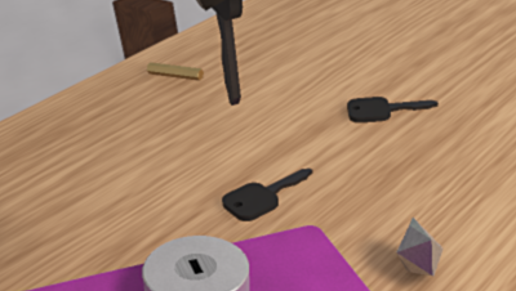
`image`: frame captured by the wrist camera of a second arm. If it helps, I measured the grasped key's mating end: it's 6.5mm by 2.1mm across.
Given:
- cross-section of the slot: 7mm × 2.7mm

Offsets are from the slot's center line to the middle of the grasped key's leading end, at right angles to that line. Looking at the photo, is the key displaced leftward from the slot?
No
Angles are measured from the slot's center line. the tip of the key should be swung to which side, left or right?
left
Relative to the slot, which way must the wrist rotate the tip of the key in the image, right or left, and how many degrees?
Left, 5 degrees
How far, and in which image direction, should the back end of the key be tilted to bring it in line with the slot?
5° to the right
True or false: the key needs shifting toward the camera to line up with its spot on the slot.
True
